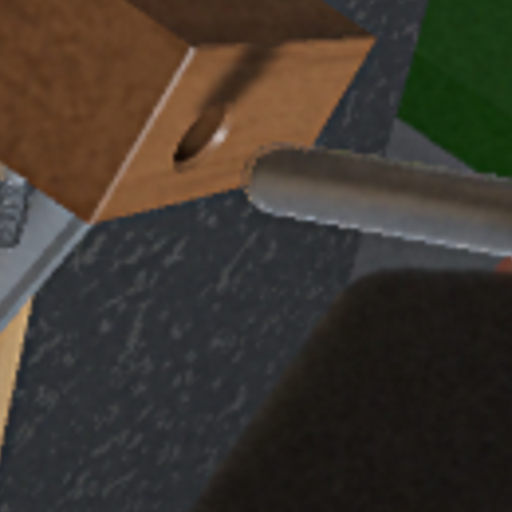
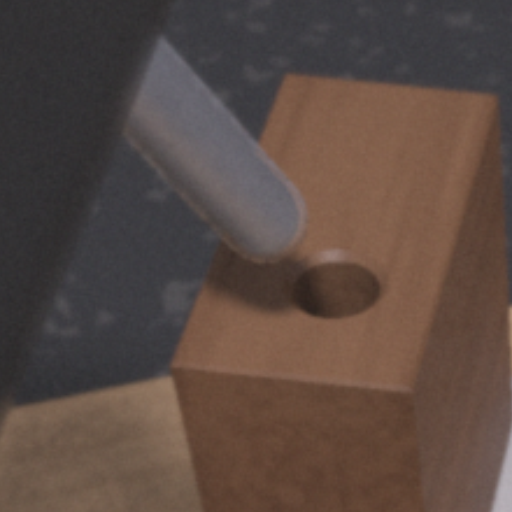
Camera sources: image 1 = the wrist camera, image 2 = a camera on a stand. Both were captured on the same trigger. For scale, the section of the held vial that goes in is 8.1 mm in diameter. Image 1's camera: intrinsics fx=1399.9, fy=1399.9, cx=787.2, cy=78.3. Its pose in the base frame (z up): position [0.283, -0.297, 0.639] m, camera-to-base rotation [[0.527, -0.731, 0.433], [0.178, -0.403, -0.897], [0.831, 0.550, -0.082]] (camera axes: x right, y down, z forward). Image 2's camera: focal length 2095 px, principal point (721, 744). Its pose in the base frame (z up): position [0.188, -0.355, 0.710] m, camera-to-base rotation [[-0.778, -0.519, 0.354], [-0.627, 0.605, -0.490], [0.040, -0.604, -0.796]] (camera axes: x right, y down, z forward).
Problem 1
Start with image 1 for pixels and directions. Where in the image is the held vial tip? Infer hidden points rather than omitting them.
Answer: (250, 172)
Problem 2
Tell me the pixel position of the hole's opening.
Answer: (204, 136)
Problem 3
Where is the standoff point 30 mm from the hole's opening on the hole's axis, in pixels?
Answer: (411, 279)
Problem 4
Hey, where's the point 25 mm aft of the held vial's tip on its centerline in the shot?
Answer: (445, 206)
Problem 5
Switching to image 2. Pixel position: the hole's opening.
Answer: (335, 283)
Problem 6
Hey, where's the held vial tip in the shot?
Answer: (288, 245)
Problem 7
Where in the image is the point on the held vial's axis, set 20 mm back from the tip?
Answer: (151, 96)
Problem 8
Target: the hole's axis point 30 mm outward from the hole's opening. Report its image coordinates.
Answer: (298, 13)
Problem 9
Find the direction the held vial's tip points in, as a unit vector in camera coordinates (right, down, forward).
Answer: [0.42, 0.45, 0.79]
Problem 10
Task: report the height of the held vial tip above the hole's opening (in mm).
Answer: 9.4 mm
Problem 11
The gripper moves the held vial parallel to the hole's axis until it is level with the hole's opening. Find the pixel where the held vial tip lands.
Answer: (300, 322)
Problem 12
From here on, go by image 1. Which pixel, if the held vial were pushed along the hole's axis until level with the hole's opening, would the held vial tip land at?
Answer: (184, 126)
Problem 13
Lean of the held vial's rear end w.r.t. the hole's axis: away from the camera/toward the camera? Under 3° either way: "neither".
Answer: Toward
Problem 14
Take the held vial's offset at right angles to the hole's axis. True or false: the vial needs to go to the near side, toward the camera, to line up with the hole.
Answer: False
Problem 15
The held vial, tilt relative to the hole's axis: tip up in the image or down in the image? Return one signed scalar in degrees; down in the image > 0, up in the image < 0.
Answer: 20.2
